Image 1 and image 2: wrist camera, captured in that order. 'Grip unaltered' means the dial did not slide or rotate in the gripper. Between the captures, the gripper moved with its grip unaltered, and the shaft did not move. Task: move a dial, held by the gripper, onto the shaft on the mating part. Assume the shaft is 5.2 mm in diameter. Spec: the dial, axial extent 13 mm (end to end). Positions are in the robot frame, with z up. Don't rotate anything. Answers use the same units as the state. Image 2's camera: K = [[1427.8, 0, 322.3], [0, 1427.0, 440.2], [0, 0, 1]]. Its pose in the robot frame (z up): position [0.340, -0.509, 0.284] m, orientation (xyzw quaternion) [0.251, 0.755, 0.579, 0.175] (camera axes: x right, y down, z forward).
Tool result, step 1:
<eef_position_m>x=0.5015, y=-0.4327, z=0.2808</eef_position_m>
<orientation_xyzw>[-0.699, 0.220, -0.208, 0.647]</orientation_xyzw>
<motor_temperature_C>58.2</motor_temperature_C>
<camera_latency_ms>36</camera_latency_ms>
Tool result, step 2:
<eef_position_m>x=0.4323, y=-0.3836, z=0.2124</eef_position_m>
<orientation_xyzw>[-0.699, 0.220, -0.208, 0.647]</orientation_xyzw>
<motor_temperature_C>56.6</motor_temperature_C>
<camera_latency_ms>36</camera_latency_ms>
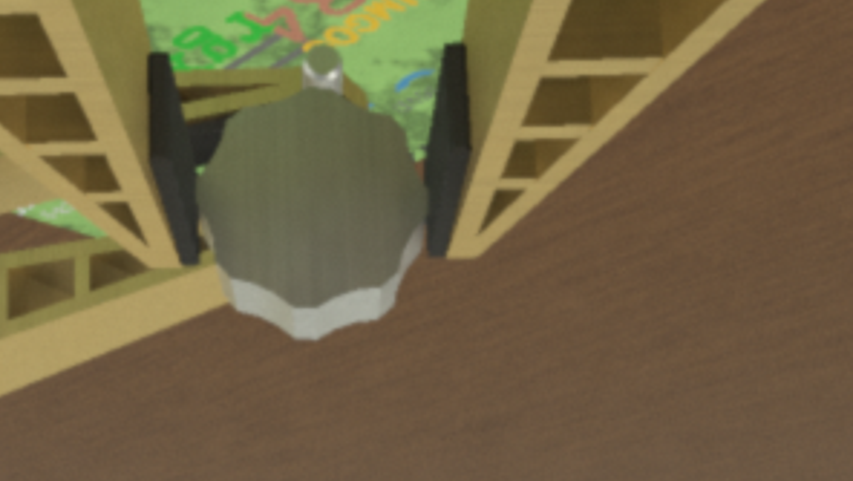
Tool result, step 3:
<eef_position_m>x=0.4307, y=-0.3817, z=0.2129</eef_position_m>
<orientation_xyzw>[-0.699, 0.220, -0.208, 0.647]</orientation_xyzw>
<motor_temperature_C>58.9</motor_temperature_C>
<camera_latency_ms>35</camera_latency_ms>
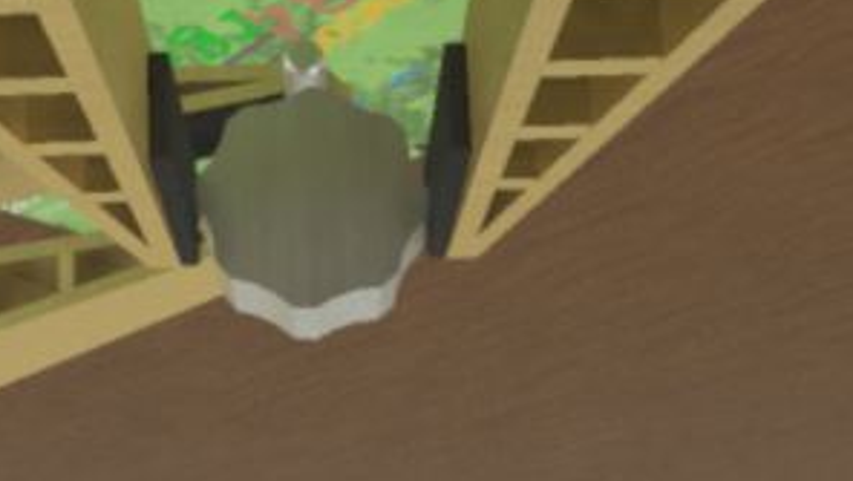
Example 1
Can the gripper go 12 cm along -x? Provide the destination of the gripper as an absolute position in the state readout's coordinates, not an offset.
x=0.3107, y=-0.3817, z=0.2129
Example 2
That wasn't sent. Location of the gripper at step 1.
x=0.5015, y=-0.4327, z=0.2808
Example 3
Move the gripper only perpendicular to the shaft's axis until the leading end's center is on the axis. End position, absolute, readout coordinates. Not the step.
x=0.4300, y=-0.3837, z=0.1888
